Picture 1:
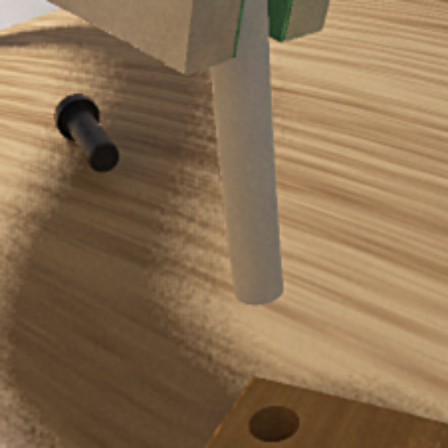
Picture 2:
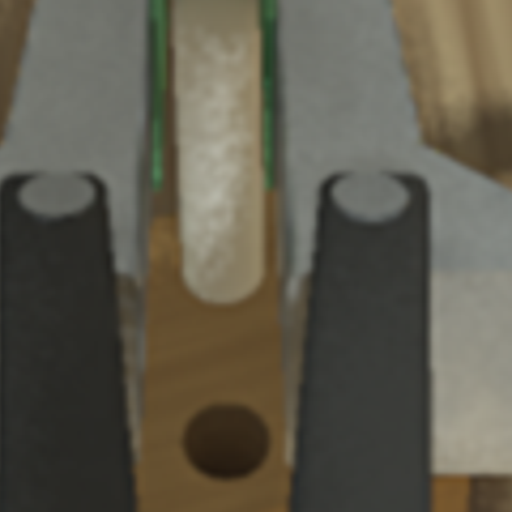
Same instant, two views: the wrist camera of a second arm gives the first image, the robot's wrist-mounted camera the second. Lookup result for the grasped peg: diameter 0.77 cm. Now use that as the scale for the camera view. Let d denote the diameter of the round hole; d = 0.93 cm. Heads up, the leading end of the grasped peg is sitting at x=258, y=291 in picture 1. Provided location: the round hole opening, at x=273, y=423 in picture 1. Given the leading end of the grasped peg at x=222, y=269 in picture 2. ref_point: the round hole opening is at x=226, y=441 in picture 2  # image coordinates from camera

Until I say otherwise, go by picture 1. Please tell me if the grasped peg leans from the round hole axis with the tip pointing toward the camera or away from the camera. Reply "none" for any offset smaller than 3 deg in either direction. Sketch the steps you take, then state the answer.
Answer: Tip at x=258, y=291
30 mm back along its center line: x=242, y=105
If it were straight, that would be at x=242, y=106
The difference has a component of 1.0 px away from the camera
At about 2.4 px/mm, that's 1.0 / 2.4 = 0.4 mm
Its tail end leans asin(0.4 / 30) = 1° that way, so its tip points toward the camera
So: none
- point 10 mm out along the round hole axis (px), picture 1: x=268, y=381
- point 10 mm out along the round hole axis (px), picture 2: x=225, y=382
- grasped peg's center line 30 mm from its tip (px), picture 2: x=217, y=59
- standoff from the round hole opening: 28.4 mm
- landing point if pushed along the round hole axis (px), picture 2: x=224, y=442
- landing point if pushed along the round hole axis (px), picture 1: x=273, y=422
